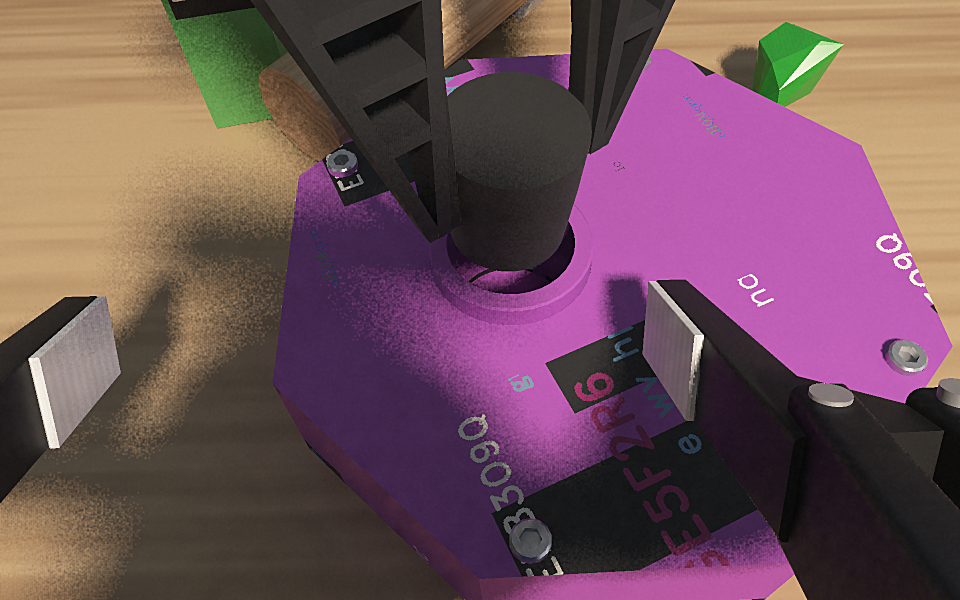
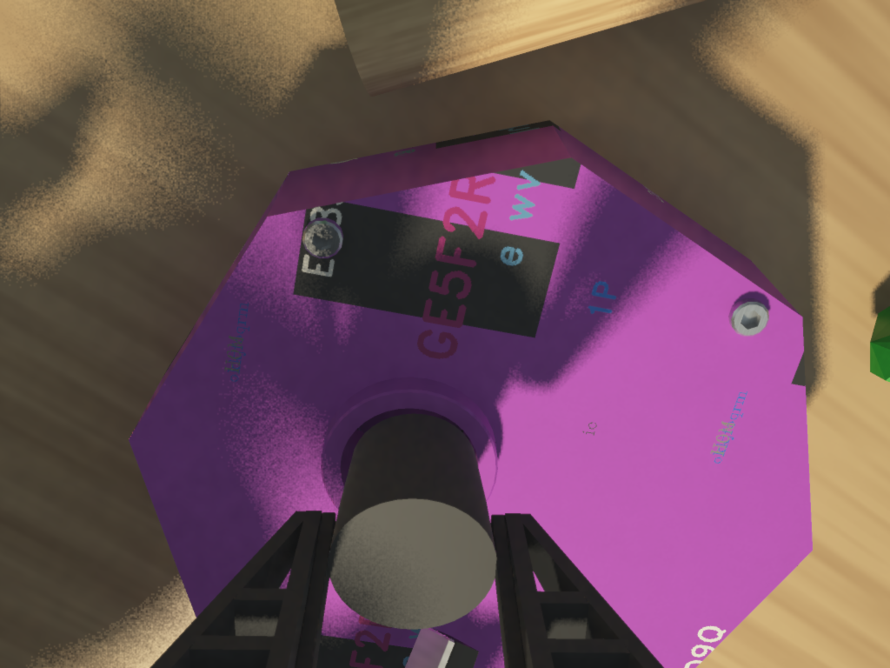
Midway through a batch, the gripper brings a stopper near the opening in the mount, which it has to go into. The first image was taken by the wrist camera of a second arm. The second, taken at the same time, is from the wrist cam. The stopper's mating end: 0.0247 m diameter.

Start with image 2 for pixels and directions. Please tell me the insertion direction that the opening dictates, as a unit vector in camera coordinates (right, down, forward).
[-0.02, -0.41, 0.91]
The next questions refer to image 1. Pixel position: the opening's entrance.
(510, 241)
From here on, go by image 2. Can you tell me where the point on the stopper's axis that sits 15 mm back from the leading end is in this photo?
(413, 519)
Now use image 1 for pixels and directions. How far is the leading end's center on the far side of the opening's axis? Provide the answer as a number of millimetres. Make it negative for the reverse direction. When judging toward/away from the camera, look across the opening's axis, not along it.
2.3
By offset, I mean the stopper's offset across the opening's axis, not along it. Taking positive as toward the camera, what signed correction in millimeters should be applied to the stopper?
+2.3 mm
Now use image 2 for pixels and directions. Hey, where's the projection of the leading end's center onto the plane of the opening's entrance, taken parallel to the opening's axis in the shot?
(414, 458)
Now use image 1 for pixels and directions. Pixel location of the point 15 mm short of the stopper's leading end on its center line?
(509, 172)
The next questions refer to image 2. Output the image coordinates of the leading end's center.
(414, 466)
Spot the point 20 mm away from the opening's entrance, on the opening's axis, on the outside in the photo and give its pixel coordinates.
(407, 534)
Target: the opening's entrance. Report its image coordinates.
(409, 469)
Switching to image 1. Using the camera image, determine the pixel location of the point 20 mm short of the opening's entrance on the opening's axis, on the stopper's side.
(510, 169)
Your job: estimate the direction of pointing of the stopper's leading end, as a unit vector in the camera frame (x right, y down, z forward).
[-0.01, 0.52, 0.86]
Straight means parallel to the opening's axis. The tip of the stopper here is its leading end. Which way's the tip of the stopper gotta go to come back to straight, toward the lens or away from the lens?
Toward
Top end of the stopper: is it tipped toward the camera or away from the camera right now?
toward
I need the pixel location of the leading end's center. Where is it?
(507, 223)
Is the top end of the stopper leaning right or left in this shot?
Right.
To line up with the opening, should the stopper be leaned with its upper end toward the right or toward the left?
Its upper end should be leaned toward the left.
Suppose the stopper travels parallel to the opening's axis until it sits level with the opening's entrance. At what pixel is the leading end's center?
(507, 232)
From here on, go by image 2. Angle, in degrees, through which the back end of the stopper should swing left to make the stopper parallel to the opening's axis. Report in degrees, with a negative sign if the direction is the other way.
0
